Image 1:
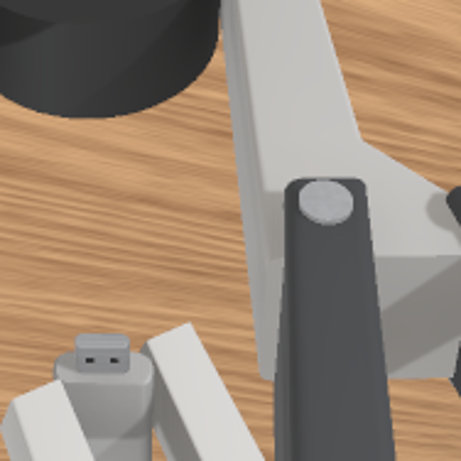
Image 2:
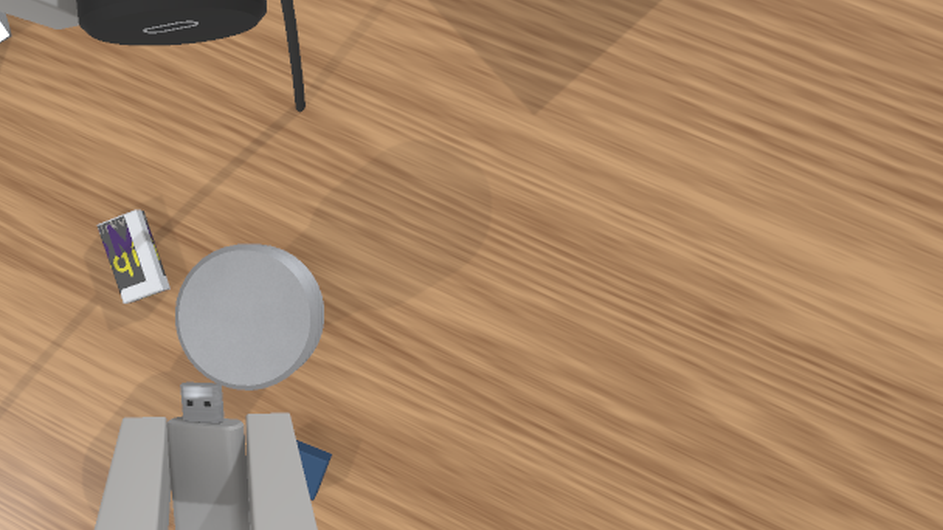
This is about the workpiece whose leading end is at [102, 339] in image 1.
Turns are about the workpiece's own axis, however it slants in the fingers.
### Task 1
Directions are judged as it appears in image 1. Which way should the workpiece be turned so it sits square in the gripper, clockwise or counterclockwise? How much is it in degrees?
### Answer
29° counterclockwise
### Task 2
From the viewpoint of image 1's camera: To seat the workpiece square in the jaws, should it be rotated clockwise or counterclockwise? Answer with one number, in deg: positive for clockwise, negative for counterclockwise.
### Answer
-29
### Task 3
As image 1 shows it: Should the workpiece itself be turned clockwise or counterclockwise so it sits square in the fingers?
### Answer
Counterclockwise
